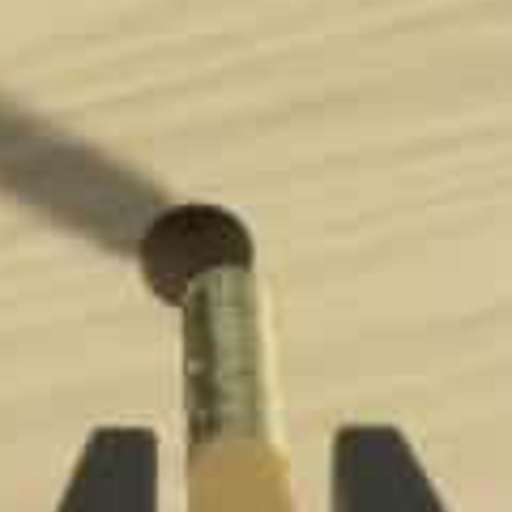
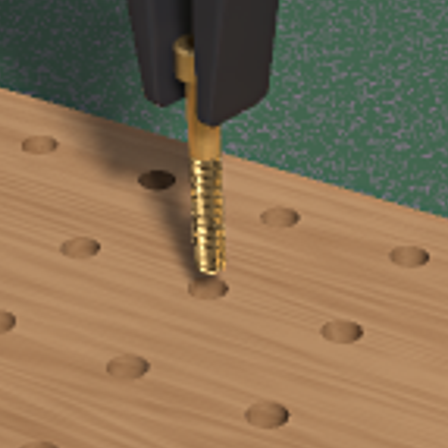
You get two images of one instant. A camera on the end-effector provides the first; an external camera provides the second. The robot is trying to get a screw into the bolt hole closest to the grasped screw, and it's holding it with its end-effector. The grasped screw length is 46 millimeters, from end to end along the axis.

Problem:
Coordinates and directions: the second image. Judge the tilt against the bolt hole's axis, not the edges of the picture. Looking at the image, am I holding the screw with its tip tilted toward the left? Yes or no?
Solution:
No
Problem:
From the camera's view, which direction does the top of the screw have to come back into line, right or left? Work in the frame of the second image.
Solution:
Right
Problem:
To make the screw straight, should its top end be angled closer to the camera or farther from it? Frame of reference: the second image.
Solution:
It should be angled closer to the camera.
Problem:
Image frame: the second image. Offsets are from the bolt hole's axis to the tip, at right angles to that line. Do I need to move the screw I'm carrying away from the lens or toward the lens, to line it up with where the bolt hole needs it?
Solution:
I need to move it away from the lens.
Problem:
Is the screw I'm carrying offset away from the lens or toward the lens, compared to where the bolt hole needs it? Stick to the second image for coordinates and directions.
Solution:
It's offset toward the lens.
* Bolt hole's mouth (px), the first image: [196, 257]
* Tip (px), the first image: [228, 308]
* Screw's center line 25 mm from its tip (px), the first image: [239, 492]
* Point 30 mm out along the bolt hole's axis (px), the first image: [231, 468]
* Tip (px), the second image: [210, 265]
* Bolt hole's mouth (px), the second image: [207, 288]
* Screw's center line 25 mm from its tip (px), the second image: [204, 145]
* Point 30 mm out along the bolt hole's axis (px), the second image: [206, 149]
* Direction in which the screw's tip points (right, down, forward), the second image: [0.01, 0.88, 0.47]
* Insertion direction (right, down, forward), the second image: [-0.03, 0.87, 0.50]
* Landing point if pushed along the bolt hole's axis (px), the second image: [210, 293]
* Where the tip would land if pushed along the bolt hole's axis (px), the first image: [221, 269]
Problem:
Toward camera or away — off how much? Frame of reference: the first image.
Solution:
1.1 mm away from the camera.
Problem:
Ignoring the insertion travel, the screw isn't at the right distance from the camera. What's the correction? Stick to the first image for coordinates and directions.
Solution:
Bring it closer to the camera.
